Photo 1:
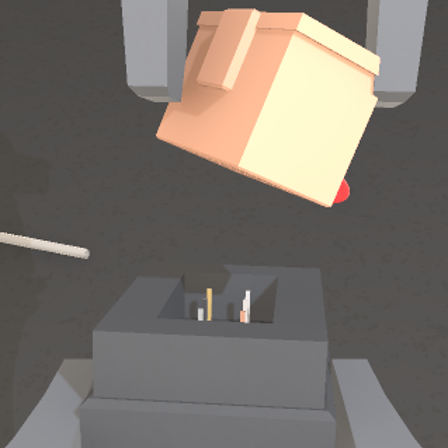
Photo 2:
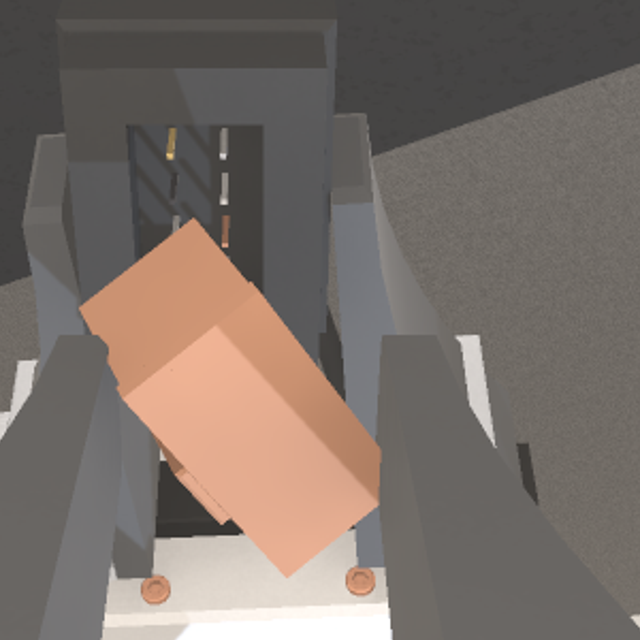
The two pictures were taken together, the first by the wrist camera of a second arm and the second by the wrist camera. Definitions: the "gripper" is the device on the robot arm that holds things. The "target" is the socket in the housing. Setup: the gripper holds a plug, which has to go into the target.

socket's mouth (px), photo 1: [223, 294]
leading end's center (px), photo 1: [236, 170]
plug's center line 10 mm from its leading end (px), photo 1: [265, 101]
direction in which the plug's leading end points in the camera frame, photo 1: [-0.39, 0.91, 0.13]
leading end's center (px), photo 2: [207, 348]
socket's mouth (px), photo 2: [198, 230]
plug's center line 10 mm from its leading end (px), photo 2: [240, 395]
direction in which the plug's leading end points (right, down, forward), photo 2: [-0.35, -0.39, 0.85]
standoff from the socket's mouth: 18 mm
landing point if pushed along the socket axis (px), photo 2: [212, 251]
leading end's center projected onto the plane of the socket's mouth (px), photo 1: [233, 300]

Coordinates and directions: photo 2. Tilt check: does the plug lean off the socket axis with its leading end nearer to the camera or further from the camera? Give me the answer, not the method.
further

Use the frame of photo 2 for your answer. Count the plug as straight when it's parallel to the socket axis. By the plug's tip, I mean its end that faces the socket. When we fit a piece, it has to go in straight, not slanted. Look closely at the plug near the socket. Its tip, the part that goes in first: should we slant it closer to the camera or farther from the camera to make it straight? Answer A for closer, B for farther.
A

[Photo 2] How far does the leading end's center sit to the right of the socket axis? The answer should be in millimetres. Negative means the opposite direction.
2

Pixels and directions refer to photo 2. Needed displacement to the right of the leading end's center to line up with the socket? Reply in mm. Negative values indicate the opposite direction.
-2

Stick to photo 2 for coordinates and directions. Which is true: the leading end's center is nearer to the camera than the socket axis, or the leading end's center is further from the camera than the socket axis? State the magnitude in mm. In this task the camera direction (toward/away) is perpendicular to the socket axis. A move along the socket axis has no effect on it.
3 mm further

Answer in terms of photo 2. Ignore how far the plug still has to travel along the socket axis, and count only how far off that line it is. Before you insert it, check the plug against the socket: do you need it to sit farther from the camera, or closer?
Closer

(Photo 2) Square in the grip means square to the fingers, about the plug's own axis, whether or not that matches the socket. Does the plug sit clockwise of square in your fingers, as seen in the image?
No

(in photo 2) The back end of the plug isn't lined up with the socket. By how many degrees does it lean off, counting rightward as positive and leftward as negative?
+20°

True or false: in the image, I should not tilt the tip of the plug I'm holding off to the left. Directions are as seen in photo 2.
True

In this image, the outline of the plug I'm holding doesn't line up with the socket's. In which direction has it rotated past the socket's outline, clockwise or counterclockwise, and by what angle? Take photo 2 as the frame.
Counterclockwise, 31°.

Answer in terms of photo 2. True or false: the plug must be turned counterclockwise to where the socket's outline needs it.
False

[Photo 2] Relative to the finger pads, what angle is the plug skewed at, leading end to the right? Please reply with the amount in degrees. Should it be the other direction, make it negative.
-21

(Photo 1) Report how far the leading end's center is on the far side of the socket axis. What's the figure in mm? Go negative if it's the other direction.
-3

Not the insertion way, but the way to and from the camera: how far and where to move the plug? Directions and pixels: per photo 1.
3 mm farther from the camera
